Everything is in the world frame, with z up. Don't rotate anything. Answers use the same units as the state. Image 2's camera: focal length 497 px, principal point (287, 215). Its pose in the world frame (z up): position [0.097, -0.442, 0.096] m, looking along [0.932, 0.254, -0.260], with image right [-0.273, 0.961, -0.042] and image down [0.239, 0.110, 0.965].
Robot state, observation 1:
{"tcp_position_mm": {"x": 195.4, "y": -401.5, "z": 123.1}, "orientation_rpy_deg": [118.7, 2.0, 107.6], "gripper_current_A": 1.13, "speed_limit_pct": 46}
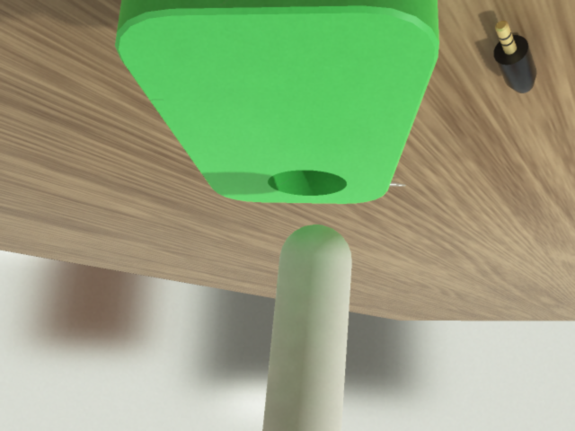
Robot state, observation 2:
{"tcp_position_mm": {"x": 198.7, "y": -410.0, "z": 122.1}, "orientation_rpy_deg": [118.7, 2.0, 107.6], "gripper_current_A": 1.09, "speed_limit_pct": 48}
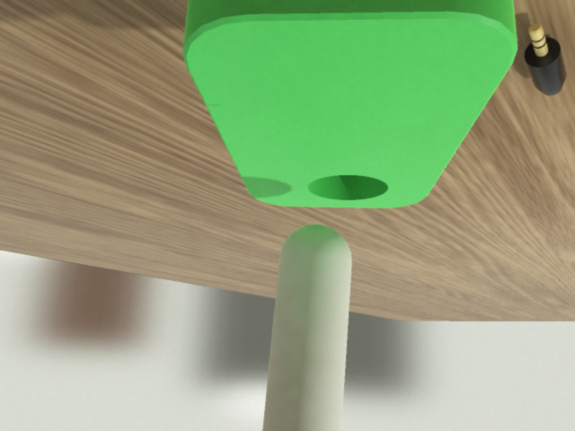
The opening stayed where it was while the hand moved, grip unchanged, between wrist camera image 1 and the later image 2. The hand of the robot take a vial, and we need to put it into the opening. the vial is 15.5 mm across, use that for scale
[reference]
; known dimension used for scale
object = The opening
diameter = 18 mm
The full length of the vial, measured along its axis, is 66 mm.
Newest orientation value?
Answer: [118.7, 2.0, 107.6]
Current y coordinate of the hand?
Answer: -410.0 mm
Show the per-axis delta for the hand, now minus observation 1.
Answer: {"x": 3.3, "y": -8.5, "z": -1.0}
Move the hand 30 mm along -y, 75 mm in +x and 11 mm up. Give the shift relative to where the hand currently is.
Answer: {"x": 75.0, "y": -30.0, "z": 11.0}
